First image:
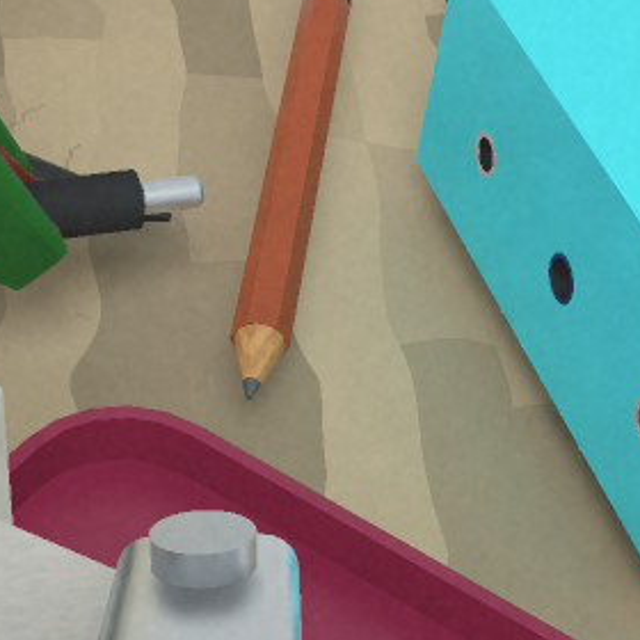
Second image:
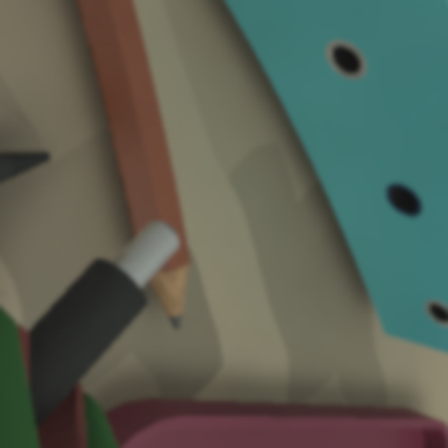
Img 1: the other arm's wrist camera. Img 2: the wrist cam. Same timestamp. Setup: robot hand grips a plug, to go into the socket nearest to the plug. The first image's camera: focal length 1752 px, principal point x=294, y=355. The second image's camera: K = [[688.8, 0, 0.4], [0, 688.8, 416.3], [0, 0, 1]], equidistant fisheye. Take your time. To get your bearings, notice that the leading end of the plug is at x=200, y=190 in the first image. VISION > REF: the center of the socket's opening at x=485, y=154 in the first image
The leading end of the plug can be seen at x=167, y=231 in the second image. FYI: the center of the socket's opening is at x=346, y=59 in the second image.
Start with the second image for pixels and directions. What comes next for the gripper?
Shift the plug 3 mm right and 1 mm towards the camera. Then slide it straight in.
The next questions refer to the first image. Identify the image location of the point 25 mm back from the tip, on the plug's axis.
x=52, y=209
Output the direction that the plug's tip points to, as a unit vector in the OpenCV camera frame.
[0.94, -0.15, 0.29]
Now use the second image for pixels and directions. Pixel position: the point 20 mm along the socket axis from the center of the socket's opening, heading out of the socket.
x=292, y=120
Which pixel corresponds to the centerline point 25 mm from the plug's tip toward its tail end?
x=55, y=354
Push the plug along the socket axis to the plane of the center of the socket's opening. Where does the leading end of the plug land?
x=332, y=51
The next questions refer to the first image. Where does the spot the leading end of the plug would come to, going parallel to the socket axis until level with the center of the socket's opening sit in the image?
x=479, y=157
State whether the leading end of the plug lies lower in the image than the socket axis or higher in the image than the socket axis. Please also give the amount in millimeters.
0 mm
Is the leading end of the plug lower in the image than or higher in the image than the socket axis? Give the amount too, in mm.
0 mm
